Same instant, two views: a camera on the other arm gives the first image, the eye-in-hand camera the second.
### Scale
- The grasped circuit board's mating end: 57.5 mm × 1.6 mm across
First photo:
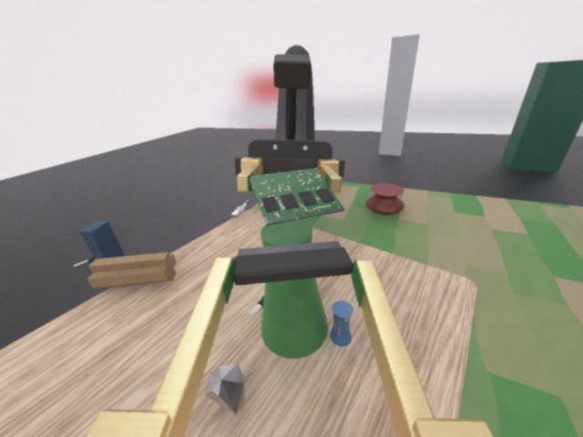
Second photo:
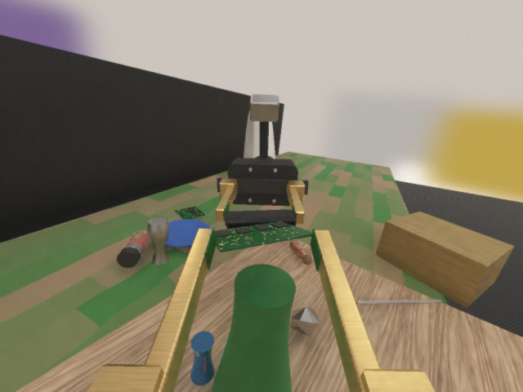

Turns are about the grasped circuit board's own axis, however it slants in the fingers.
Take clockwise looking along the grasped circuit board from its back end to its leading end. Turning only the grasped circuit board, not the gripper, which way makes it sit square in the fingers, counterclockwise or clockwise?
clockwise
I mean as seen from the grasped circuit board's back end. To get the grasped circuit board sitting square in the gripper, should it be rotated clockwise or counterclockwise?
clockwise
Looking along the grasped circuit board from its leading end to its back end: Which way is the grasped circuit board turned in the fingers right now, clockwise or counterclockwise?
clockwise
